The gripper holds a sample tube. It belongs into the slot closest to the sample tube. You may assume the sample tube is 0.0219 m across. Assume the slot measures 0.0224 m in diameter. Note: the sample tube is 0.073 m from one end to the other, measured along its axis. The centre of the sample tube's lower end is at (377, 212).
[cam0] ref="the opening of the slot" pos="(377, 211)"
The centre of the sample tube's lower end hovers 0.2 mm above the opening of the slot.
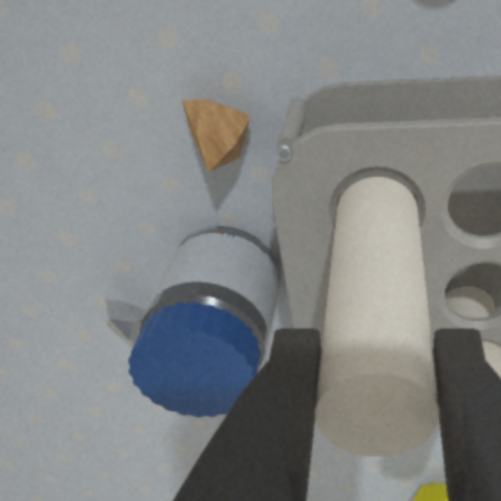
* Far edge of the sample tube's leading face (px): (377, 242)
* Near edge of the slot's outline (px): (377, 173)
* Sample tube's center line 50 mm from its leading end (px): (377, 332)
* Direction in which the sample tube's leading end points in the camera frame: [0.00, -0.62, 0.79]

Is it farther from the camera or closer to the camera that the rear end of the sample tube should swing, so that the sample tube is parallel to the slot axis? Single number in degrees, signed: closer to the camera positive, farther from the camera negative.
0
